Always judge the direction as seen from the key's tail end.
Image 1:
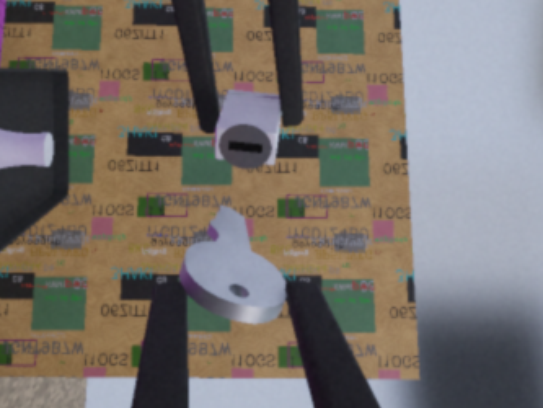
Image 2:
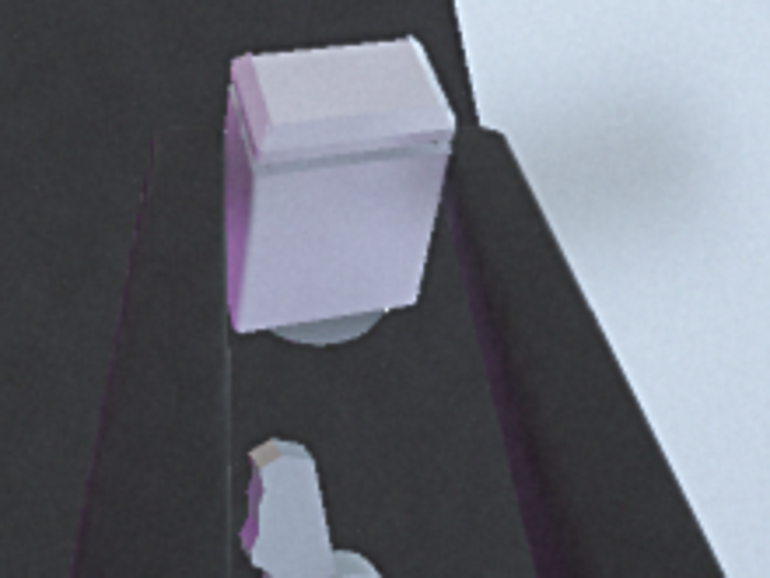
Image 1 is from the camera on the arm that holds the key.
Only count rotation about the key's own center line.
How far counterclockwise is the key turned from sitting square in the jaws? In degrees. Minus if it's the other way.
-16
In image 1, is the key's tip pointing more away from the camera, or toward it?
away
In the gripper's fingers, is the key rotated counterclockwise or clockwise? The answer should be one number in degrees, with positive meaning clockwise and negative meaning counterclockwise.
+16
